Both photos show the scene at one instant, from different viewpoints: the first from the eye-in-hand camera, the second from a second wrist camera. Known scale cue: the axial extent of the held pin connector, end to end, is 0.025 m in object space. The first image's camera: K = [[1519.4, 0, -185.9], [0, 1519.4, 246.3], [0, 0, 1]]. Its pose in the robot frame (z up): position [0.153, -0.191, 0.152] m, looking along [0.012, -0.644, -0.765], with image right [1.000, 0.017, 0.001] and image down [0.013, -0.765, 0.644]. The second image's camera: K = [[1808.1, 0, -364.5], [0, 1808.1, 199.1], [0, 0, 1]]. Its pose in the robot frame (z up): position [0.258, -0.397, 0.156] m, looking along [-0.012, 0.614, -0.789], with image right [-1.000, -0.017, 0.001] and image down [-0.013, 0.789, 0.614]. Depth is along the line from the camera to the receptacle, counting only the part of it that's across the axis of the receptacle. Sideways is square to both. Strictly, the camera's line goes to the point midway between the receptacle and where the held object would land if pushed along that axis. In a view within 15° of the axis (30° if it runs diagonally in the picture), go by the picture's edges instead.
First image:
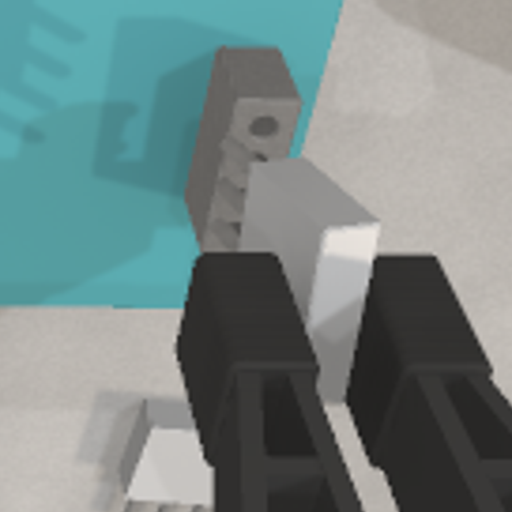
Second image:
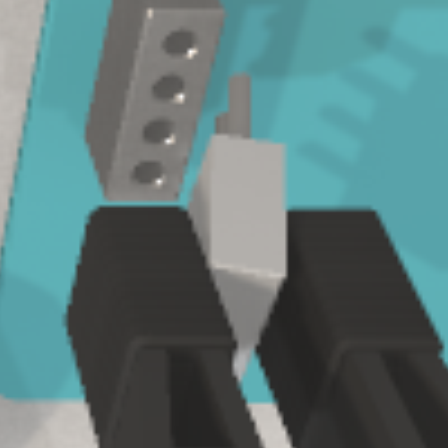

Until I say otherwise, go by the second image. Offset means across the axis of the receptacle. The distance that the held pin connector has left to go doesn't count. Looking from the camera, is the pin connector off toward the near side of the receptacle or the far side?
Far side
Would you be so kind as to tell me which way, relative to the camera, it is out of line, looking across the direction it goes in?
Away from the camera
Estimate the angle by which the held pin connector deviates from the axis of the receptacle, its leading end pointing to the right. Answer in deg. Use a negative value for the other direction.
16
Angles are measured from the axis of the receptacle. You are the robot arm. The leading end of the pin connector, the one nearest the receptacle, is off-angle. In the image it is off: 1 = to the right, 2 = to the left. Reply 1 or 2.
1
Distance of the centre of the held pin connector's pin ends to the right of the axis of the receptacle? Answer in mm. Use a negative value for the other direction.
3.8
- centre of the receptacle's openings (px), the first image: [250, 182]
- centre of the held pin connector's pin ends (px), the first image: [220, 205]
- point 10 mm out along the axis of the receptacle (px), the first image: [270, 237]
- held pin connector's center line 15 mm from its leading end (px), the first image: [284, 270]
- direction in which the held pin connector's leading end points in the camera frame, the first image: [-0.22, -0.48, 0.85]
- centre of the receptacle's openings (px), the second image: [164, 111]
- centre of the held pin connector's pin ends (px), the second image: [220, 137]
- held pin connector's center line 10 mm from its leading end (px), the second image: [219, 216]
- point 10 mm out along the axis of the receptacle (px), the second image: [189, 174]
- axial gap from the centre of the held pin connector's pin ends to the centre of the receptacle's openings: 4.3 mm
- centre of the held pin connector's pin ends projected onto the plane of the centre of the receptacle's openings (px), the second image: [209, 111]
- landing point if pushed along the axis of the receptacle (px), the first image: [212, 182]
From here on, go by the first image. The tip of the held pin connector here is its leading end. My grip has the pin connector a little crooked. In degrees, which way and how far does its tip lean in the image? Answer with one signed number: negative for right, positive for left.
16°
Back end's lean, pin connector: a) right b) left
a
